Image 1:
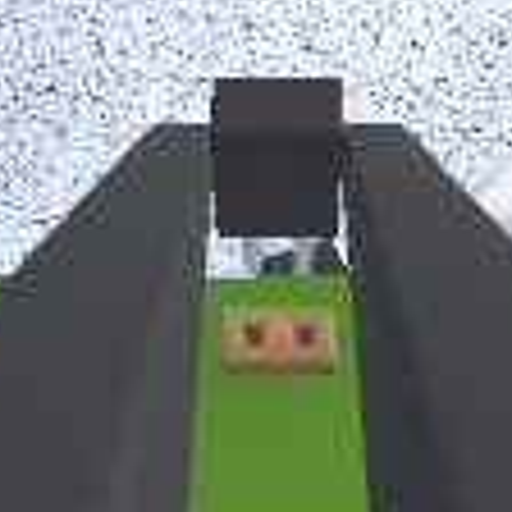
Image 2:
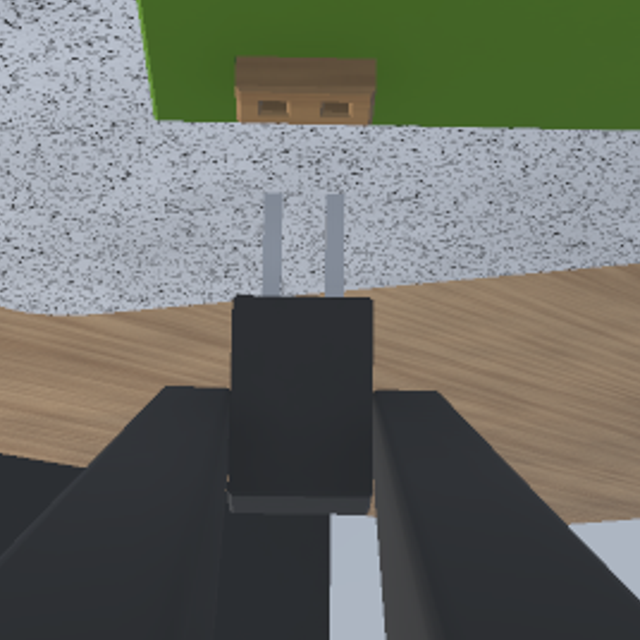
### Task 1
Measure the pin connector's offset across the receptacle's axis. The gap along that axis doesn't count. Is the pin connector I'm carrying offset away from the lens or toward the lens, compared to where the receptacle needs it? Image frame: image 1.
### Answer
It's offset away from the lens.

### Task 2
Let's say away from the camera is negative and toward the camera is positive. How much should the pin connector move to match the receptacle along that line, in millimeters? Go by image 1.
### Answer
+4 mm

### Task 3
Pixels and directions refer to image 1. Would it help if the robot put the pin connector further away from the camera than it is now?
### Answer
No
